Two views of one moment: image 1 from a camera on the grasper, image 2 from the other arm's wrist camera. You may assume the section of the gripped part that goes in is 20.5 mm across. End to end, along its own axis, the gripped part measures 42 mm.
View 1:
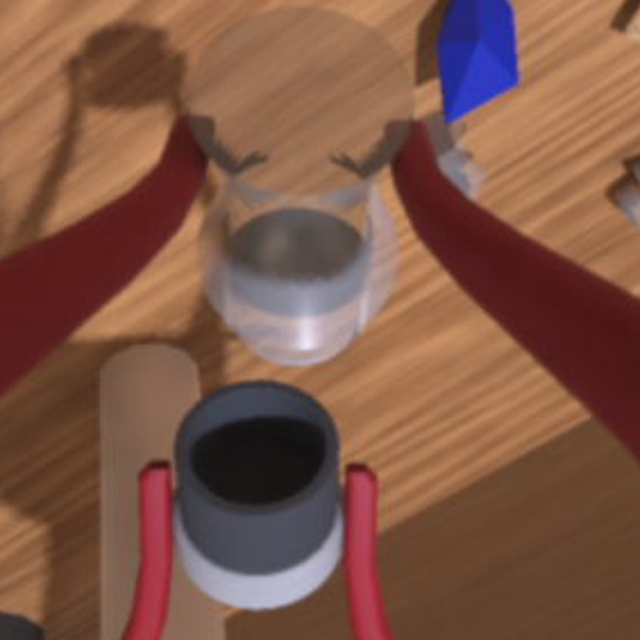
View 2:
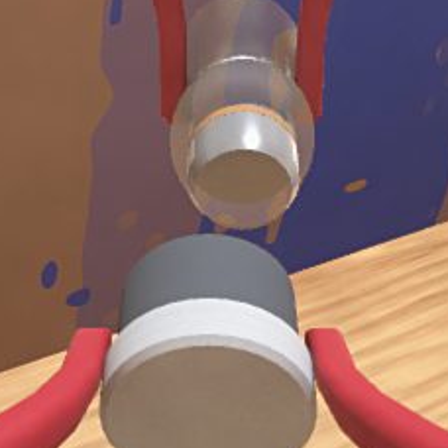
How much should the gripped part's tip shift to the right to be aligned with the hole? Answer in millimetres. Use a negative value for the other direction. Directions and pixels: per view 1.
-6.3

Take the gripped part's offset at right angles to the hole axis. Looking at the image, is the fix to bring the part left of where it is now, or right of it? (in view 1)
The fix is to bring it left.

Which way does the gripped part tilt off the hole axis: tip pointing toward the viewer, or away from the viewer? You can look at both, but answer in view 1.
away

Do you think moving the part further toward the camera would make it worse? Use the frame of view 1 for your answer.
Yes

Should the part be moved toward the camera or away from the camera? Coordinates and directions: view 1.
away from the camera
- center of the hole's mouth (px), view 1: (256, 443)
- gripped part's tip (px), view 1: (295, 316)
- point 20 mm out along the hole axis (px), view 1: (254, 364)
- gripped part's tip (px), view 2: (243, 190)
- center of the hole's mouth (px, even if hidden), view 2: (208, 303)
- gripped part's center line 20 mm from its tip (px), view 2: (241, 130)
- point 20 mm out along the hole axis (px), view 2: (208, 229)
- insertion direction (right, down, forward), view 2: [0.00, 0.66, -0.76]
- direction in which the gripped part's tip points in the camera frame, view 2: [-0.01, 0.69, -0.73]
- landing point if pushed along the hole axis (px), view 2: (248, 300)
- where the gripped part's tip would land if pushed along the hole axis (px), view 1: (295, 446)
